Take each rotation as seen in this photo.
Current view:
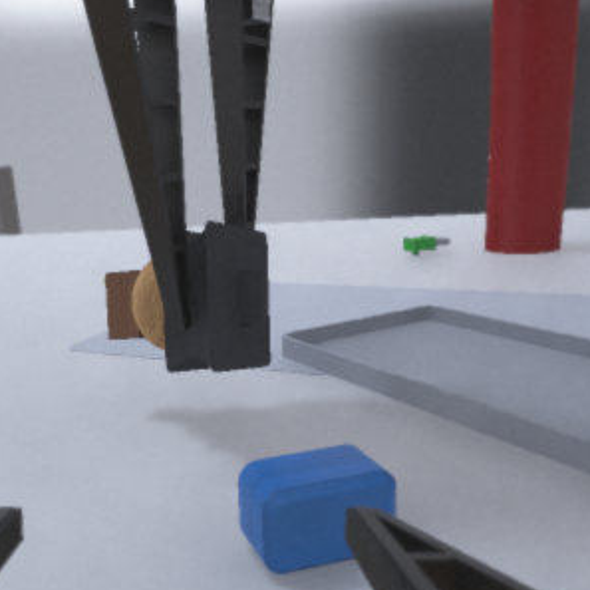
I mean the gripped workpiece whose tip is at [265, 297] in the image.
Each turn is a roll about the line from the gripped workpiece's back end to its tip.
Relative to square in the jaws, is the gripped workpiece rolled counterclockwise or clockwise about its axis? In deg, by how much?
clockwise, 13°
